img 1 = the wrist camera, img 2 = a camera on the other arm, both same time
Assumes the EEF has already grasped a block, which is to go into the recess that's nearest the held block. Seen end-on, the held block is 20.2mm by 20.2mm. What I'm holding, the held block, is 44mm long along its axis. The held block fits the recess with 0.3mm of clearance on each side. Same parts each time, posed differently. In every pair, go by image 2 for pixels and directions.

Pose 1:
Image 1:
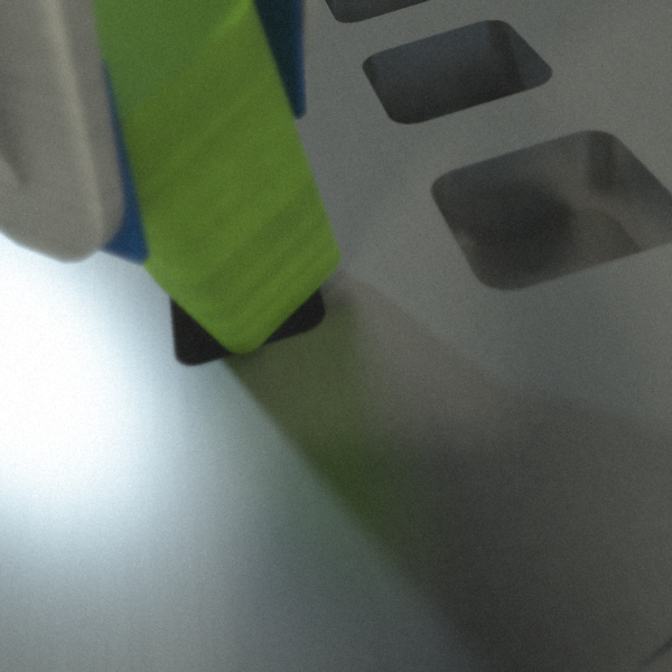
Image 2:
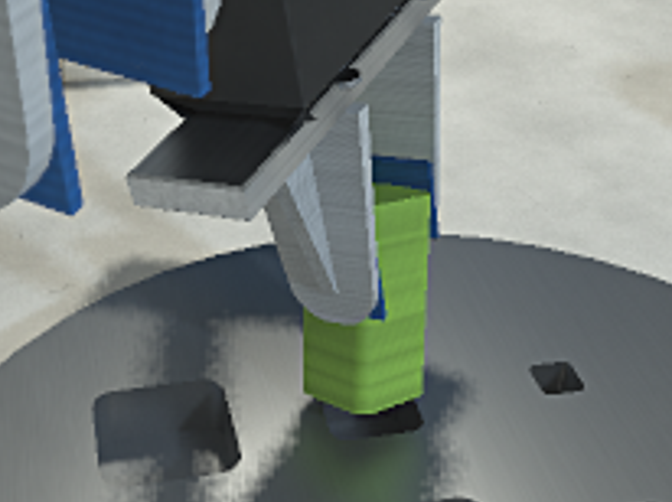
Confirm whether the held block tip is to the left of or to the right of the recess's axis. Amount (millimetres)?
Left, 1.6 mm
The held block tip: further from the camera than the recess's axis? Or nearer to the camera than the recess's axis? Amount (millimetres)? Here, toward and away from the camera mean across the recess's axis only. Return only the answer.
Nearer, 1.5 mm
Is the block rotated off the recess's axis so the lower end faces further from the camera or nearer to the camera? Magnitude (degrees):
Nearer, 20°
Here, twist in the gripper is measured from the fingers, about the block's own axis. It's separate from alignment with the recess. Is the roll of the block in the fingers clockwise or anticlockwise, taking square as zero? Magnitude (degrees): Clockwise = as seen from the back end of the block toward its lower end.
Clockwise, 19°
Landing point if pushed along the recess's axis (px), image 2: (360, 407)
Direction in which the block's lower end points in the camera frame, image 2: [0.00, 0.94, 0.34]

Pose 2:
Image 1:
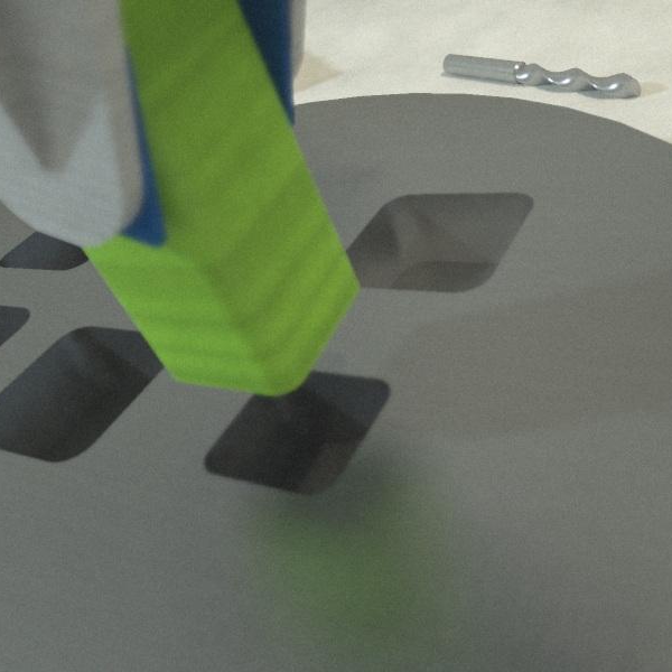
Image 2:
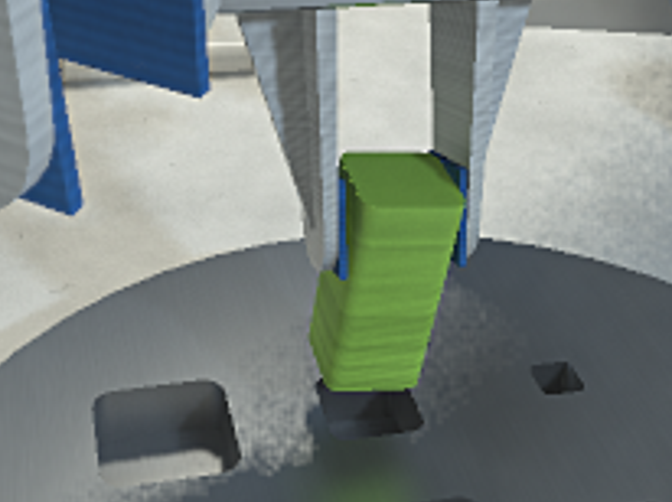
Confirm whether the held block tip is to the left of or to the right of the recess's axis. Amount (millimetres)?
Left, 2.2 mm
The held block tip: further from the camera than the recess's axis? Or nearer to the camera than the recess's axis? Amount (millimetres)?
Nearer, 1.9 mm
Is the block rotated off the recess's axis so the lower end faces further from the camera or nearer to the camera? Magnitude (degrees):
Nearer, 2°
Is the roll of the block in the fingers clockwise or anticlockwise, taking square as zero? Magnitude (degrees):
0°
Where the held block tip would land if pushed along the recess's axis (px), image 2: (357, 408)
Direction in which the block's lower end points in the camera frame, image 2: [-0.14, 0.77, 0.62]

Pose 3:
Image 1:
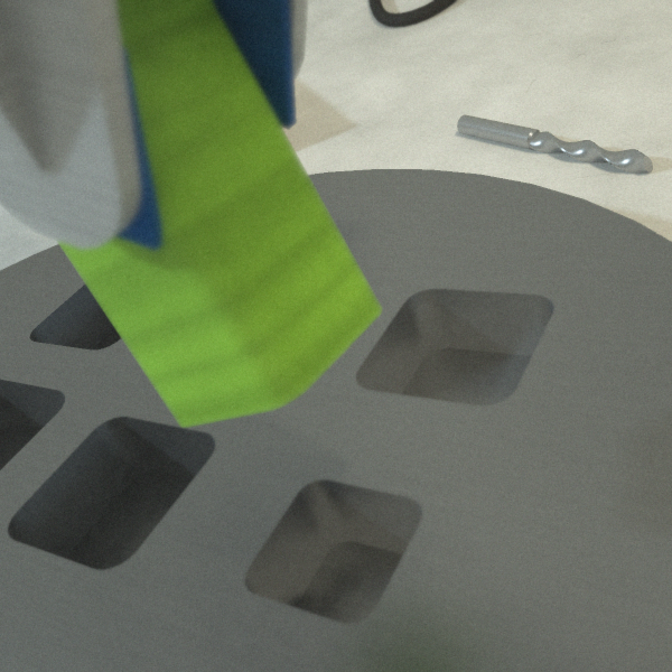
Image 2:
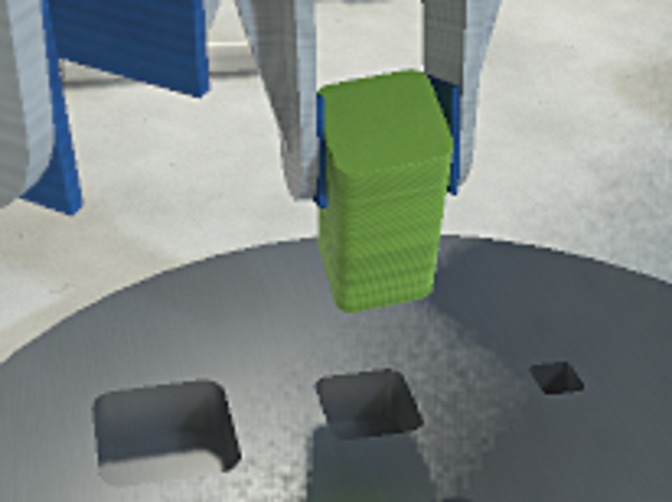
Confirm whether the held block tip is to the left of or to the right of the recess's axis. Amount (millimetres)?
Left, 1.4 mm
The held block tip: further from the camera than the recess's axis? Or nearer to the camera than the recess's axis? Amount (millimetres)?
Further, 4.6 mm
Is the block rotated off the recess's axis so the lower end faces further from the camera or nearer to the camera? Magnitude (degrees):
Further, 21°
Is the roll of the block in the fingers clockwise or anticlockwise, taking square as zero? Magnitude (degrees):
Anticlockwise, 1°
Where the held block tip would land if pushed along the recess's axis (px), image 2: (363, 388)
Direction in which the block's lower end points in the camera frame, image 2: [0.02, 0.49, 0.87]

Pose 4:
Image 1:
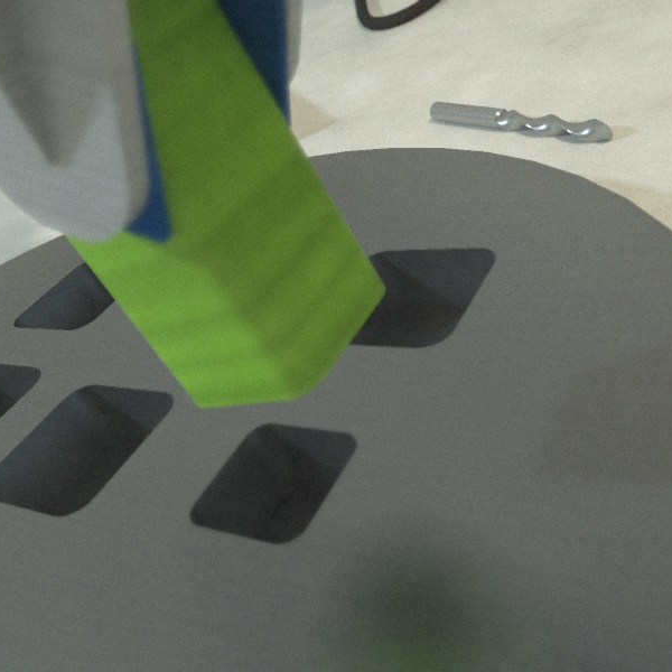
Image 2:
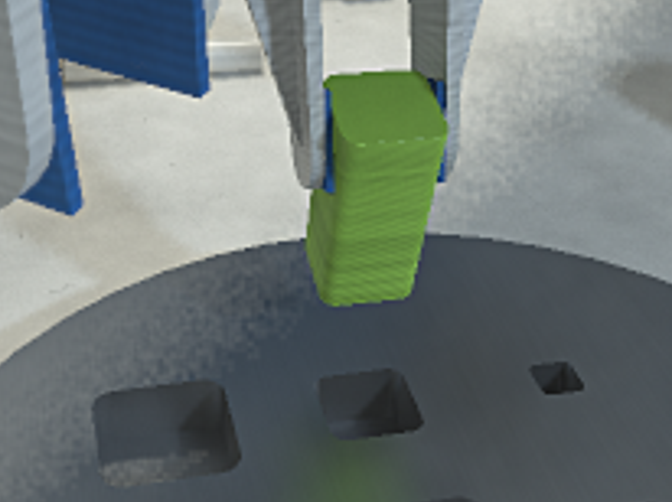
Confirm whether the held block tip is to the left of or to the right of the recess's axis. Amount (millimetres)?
Left, 4.9 mm
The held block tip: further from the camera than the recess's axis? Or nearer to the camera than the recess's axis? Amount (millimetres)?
Further, 14.6 mm
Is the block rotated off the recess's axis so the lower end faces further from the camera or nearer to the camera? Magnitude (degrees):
Further, 11°
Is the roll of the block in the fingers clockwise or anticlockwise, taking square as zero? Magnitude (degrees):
0°
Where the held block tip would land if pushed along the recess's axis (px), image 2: (350, 358)
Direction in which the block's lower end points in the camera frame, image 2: [-0.08, 0.62, 0.78]

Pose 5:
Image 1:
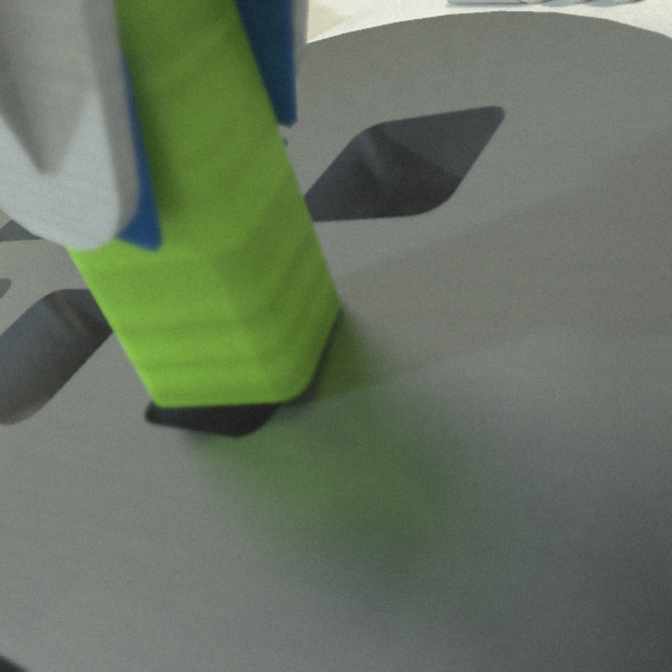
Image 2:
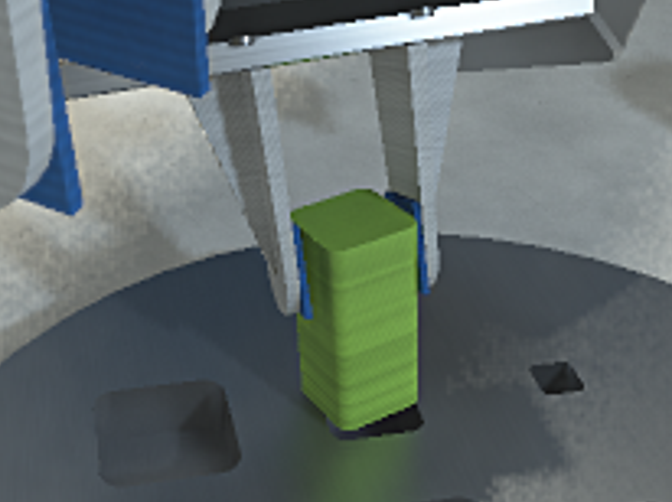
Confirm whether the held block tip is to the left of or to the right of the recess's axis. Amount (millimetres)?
Left, 2.2 mm
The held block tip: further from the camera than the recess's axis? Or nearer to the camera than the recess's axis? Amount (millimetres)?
Further, 1.0 mm
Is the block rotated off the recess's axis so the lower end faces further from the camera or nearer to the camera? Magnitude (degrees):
Nearer, 4°
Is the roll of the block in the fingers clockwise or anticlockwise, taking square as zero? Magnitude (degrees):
Anticlockwise, 14°
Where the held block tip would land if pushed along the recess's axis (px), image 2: (358, 399)
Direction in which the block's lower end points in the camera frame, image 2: [0.06, 0.81, 0.58]

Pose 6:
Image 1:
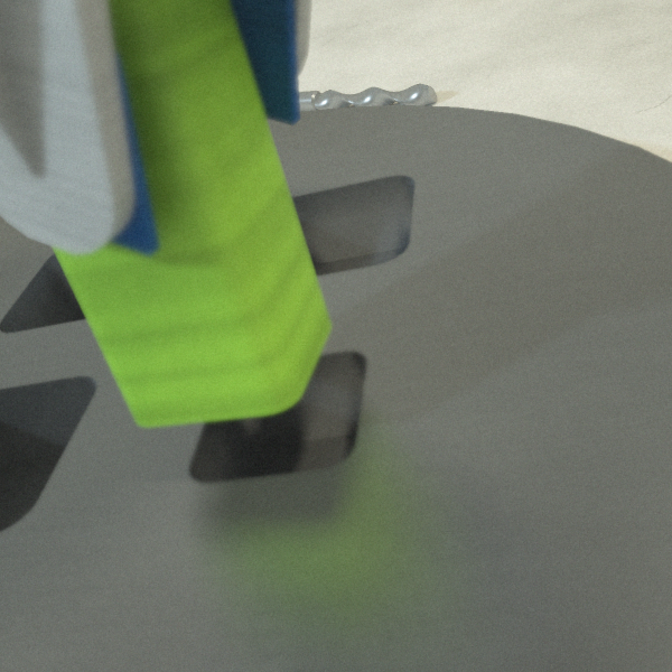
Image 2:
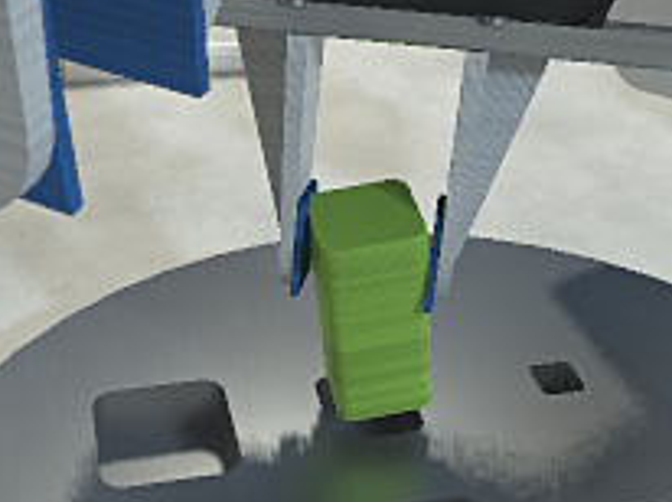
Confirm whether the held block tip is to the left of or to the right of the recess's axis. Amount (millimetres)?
Right, 1.6 mm
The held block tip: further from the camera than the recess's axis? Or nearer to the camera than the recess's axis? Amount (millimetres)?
Nearer, 2.0 mm
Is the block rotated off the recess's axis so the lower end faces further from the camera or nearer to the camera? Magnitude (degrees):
Further, 3°
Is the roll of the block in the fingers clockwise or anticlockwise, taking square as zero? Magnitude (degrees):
Anticlockwise, 19°
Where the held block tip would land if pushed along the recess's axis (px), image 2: (374, 410)
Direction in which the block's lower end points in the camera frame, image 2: [0.10, 0.74, 0.66]
